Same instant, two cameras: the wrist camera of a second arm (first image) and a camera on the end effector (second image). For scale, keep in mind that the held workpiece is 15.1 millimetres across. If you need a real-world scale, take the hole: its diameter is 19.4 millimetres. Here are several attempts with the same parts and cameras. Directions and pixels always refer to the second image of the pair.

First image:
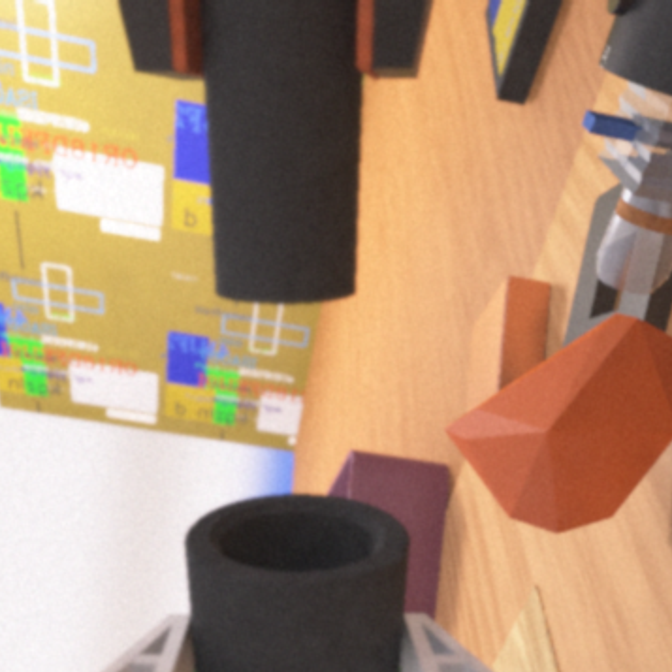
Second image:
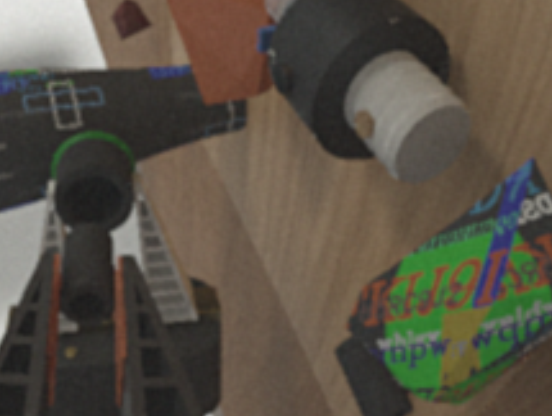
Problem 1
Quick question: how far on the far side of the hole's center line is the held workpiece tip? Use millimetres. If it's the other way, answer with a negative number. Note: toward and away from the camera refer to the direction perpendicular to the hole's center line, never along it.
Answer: -2
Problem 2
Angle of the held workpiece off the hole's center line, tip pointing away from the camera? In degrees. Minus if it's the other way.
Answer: -1
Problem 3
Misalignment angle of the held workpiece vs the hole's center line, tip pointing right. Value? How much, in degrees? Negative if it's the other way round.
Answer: 0
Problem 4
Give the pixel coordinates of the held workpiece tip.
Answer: (88, 244)
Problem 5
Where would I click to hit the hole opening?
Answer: (93, 202)
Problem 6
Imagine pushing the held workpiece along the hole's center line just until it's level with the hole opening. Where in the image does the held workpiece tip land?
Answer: (89, 197)

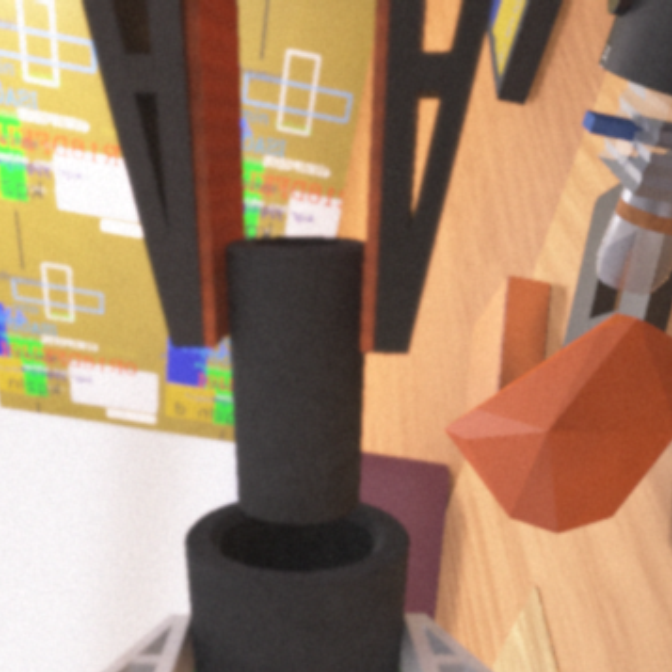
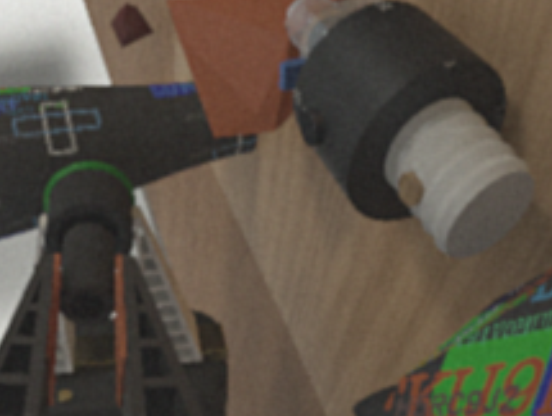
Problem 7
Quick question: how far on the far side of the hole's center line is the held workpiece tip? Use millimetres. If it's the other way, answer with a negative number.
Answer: -2
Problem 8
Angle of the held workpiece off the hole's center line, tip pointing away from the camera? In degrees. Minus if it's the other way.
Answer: 0
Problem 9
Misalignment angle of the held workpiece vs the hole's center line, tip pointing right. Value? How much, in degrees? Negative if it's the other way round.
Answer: 0
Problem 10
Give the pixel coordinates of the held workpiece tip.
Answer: (89, 244)
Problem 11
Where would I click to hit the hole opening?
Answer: (89, 241)
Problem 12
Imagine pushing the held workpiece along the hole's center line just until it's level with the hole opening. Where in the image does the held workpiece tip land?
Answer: (89, 237)
